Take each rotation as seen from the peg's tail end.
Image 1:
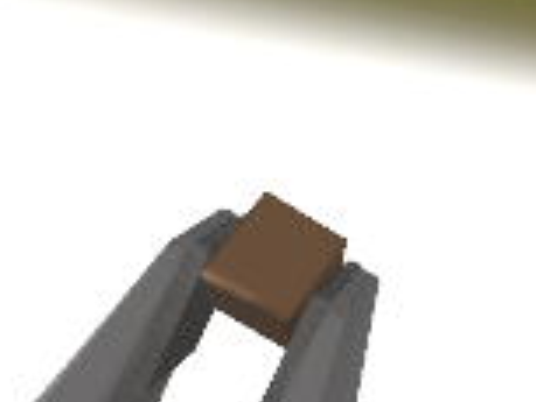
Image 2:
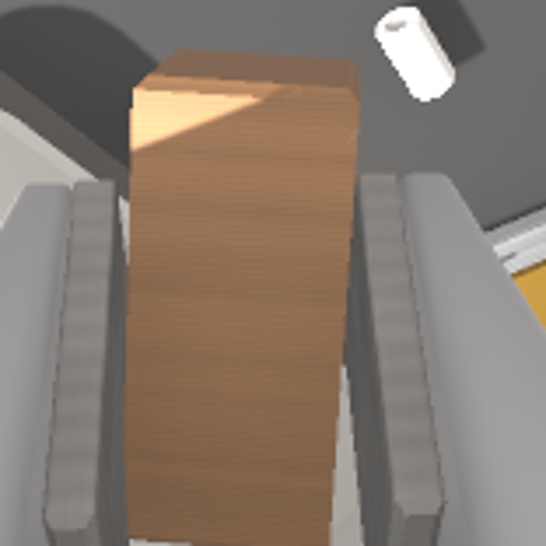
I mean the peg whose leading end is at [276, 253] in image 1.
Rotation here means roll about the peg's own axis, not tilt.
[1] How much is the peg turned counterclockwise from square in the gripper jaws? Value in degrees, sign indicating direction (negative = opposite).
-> 6
